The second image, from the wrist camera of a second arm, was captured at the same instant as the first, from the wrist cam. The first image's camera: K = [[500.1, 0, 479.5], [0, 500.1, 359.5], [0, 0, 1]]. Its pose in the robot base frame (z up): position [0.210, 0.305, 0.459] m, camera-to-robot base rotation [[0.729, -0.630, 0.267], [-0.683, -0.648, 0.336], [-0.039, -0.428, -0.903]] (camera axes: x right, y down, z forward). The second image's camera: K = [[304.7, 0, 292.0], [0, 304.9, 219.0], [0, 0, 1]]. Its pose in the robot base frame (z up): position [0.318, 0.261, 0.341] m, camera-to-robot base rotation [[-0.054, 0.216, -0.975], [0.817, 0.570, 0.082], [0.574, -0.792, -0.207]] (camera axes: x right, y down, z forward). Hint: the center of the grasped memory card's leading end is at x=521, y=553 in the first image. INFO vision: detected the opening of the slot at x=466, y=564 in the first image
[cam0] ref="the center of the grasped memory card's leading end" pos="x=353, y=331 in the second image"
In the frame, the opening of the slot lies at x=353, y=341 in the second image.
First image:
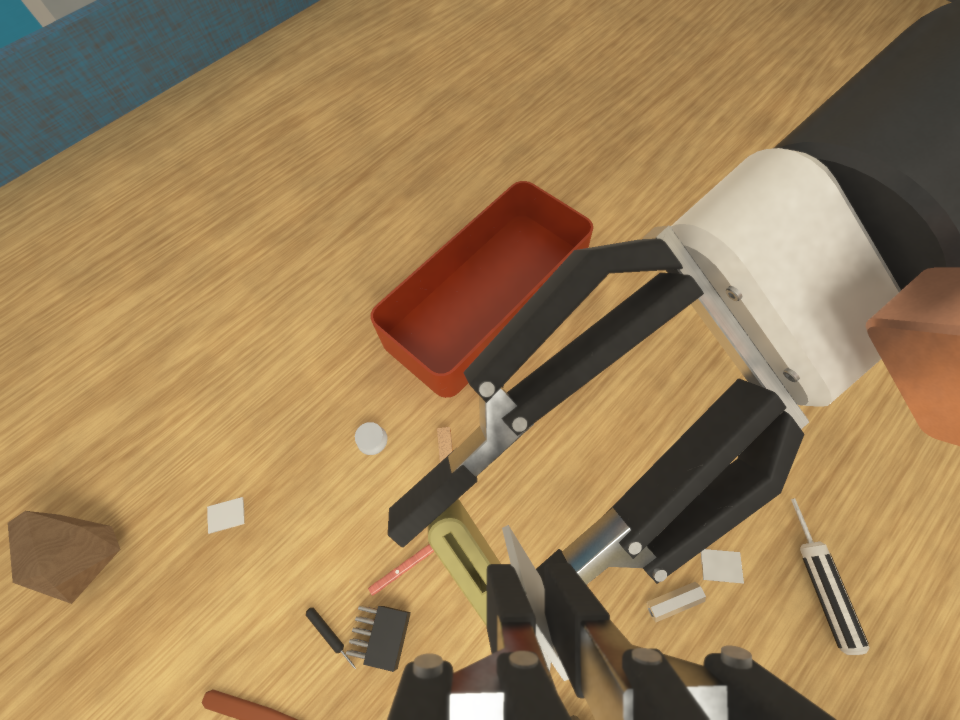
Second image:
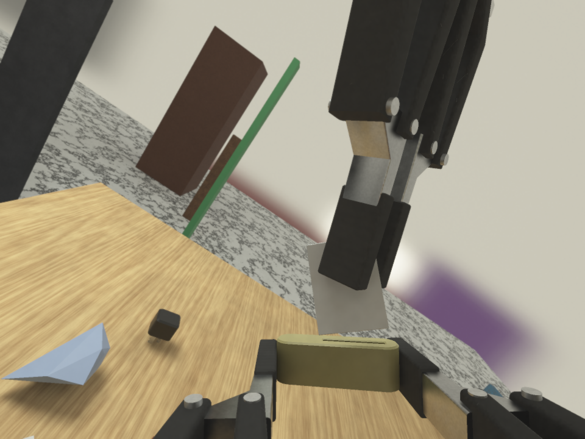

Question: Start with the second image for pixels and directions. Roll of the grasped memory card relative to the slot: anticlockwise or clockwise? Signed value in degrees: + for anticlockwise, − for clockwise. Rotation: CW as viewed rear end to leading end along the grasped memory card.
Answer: -2
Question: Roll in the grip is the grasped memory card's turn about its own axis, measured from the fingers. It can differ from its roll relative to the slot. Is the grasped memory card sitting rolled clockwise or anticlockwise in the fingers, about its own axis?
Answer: Anticlockwise
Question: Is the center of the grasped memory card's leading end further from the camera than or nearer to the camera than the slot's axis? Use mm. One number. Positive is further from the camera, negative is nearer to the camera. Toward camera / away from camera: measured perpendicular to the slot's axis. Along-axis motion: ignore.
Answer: -17.4
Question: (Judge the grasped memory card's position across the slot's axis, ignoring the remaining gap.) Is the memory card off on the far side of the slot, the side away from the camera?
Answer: No
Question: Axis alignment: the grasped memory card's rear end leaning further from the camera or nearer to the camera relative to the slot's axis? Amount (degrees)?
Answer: 5° further
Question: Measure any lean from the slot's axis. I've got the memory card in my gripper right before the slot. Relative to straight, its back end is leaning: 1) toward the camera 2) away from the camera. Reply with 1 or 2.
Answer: 2
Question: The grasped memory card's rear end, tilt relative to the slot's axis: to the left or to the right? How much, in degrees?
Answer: 9° left
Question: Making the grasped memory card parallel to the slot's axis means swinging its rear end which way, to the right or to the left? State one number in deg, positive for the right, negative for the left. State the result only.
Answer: 9
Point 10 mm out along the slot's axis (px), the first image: x=470, y=584
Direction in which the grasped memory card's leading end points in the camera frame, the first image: [-0.13, -0.39, 0.91]
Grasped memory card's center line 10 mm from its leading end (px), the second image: x=348, y=301
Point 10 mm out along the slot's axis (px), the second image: x=353, y=315
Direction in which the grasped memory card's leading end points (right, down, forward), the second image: [0.13, 0.97, -0.20]
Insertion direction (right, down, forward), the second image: [0.00, 1.00, -0.08]
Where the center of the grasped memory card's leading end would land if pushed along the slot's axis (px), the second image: x=353, y=356
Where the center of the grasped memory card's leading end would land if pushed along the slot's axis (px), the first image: x=516, y=537
